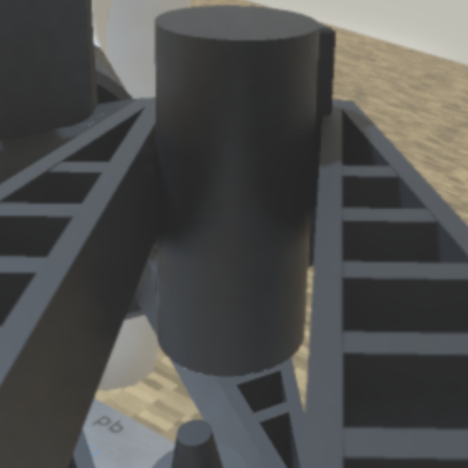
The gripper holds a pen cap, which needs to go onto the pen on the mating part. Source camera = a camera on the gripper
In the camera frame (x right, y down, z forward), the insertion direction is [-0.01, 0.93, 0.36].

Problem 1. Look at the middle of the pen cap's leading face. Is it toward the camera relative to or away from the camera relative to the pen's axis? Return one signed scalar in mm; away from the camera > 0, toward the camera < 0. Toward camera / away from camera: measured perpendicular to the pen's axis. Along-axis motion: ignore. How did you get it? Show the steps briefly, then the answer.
Leading end at (231, 333), pen at (194, 432)
Gap along the axis ≈ 13.8 mm
Pushed straight on, it lands at (235, 418)
Its miss has a component of 9.4 px away from the camera
Scale that way ≈ 5.53 px/mm
Offset = 9.4 / 5.53 = 1.7 mm
Final answer: 1.7
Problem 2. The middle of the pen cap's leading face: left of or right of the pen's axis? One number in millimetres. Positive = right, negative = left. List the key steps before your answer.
Leading end at (231, 333), pen at (194, 432)
Gap along the axis ≈ 13.8 mm
Pushed straight on, it lands at (235, 418)
Its miss has a component of 41.6 px right
Scale that way ≈ 7.64 px/mm
Offset = 41.6 / 7.64 = 5.4 mm
Final answer: 5.4
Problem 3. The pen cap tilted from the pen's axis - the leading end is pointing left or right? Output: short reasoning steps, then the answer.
Leading end at (231, 333)
30 mm back along its center line: (236, 111)
If it were straight, that would be at (223, 119)
The difference has a component of 14.0 px right
At about 8.59 px/mm, that's 14.0 / 8.59 = 1.6 mm
Its rear end leans asin(1.6 / 30) = 3° that way, so its leading end points left
Final answer: Left
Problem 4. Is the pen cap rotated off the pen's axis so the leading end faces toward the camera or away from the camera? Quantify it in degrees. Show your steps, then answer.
If it were straight, the pen cap would be seen about 52° from end-on
It's seen about 57° from end-on
Its rear end leans 57 - 52 = 5° away from the camera, so its leading end points toward the camera
Final answer: 5 degrees toward
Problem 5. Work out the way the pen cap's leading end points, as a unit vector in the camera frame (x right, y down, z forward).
[-0.05, 0.96, 0.27]
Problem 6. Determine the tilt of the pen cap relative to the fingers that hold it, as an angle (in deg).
94
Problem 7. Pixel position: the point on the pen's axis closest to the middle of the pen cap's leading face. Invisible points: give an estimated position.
(188, 345)
